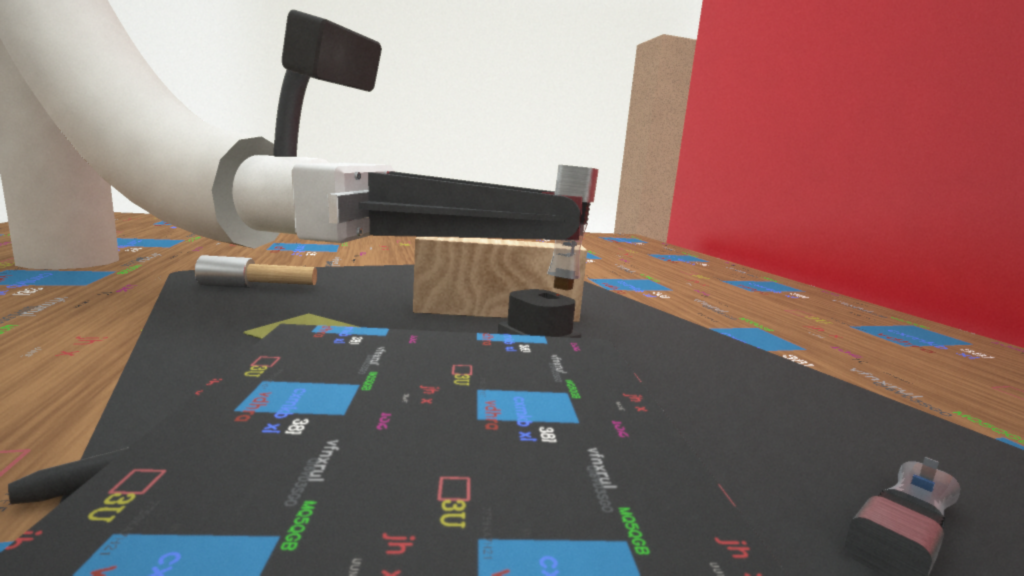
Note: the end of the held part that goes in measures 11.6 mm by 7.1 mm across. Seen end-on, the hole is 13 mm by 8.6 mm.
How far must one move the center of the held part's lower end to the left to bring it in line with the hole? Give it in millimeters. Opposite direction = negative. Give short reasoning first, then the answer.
Tip at [561, 288], hole at [548, 296]
Gap along the axis ≈ 2.1 mm
Pushed straight in, it lands at [561, 291]
Its miss has a component of 12.7 px to the right
Scale that way ≈ 1.79 px/mm
Offset = 12.7 / 1.79 = 7.1 mm
Final answer: 7.1

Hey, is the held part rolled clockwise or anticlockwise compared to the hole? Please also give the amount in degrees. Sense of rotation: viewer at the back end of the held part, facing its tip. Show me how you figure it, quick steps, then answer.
Across its tip, its midline runs from [552, 286] to [570, 290]
Matched to the hole, that would run from [555, 286] to [568, 290]
So it's rolled about 30° anticlockwise
Final answer: Anticlockwise, 30°

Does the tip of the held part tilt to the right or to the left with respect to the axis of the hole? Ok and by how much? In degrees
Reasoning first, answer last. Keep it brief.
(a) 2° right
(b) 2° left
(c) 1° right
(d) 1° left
Tip at [561, 288]
50 mm back along its center line: [574, 200]
If it were straight, that would be at [570, 200]
The difference has a component of 3.2 px to the right
At about 1.82 px/mm, that's 3.2 / 1.82 = 1.8 mm
Its back end leans asin(1.8 / 50) = 2° that way, so its tip points to the left
Final answer: b

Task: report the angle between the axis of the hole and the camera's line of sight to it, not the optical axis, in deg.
76°

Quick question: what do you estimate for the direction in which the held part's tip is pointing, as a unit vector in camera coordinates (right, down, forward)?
[-0.11, 0.97, 0.21]
